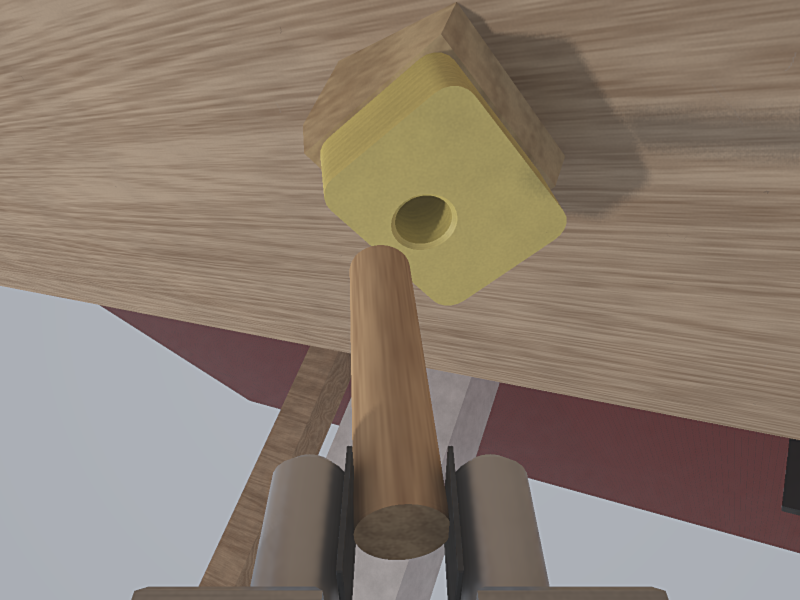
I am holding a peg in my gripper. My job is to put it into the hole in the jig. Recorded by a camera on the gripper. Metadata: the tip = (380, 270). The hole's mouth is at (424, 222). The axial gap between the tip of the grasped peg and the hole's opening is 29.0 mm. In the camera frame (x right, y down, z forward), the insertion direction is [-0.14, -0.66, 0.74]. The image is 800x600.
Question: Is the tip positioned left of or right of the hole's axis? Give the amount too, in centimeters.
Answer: 1.34 cm left
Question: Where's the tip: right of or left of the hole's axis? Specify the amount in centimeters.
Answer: 1.34 cm left
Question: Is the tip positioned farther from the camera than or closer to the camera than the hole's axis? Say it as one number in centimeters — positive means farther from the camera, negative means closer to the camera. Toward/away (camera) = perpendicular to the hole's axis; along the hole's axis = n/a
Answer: -1.12
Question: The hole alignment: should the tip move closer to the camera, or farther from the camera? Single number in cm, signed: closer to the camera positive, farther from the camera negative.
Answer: -1.12
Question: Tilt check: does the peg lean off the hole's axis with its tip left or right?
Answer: right
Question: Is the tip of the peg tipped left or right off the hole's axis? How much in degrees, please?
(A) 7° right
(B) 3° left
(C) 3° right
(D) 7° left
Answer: C
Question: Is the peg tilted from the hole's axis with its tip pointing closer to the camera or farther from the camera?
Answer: farther
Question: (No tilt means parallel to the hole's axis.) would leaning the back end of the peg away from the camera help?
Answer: yes
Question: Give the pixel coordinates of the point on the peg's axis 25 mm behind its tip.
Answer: (386, 344)
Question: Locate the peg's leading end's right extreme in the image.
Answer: (409, 264)
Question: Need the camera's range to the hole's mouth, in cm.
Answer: 16.6 cm
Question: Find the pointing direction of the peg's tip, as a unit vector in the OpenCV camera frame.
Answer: [-0.07, -0.60, 0.80]
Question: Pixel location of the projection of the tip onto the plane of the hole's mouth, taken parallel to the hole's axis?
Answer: (366, 201)
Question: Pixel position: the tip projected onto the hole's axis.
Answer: (445, 292)
